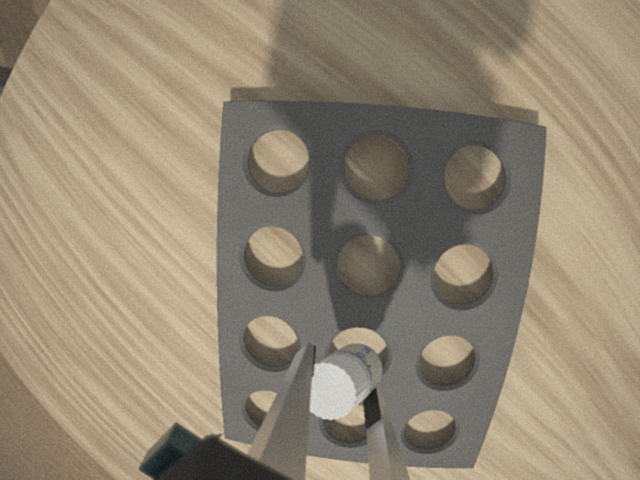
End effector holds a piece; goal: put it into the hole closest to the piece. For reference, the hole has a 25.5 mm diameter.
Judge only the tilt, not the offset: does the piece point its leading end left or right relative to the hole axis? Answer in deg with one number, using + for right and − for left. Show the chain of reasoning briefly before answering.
Leading end at (358, 367)
30 mm back along its center line: (329, 389)
If it were straight, that would be at (352, 412)
The difference has a component of 26.1 px left
At about 3.15 px/mm, that's 26.1 / 3.15 = 8.3 mm
Its tail end leans asin(8.3 / 30) = 16° that way, so its leading end points right
So: 16
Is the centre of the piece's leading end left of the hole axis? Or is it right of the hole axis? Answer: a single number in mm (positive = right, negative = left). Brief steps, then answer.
Leading end at (358, 367), hole at (358, 356)
Gap along the axis ≈ 14.1 mm
Pushed straight in, it lands at (360, 350)
Its miss has a component of 1.9 px right
Scale that way ≈ 2.34 px/mm
Offset = 1.9 / 2.34 = 0.8 mm
So: 0.8
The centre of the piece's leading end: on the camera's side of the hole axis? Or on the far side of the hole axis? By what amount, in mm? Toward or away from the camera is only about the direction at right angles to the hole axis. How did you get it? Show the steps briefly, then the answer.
Leading end at (358, 367), hole at (358, 356)
Gap along the axis ≈ 14.1 mm
Pushed straight in, it lands at (360, 350)
Its miss has a component of 5.4 px towards the camera
Scale that way ≈ 2.04 px/mm
Offset = 5.4 / 2.04 = 2.6 mm
So: Camera's side, 2.6 mm
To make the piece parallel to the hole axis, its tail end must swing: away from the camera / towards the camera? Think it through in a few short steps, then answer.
Leading end at (358, 367)
30 mm back along its center line: (329, 389)
If it were straight, that would be at (352, 412)
The difference has a component of 16.2 px towards the camera
At about 2.49 px/mm, that's 16.2 / 2.49 = 6.5 mm
Its tail end leans asin(6.5 / 30) = 13° that way, so its leading end points away from the camera
So: Away
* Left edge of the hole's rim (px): (328, 352)
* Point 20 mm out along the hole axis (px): (355, 380)
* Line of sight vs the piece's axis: 23°
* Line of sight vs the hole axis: 28°
